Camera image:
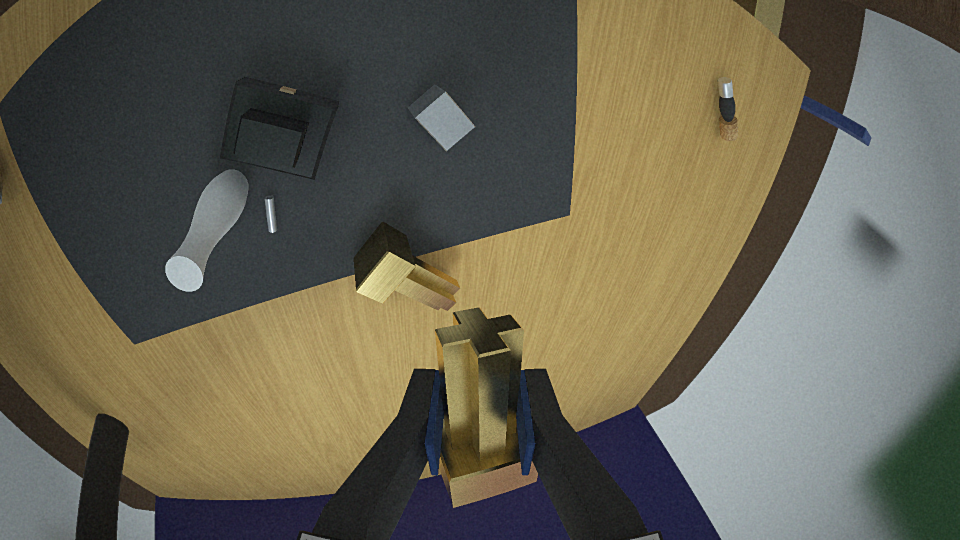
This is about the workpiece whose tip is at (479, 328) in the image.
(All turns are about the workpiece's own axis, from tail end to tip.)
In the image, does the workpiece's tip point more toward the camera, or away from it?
Toward

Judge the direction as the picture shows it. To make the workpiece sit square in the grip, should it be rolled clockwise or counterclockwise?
Clockwise

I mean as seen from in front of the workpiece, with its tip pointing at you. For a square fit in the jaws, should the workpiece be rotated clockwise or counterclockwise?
Clockwise
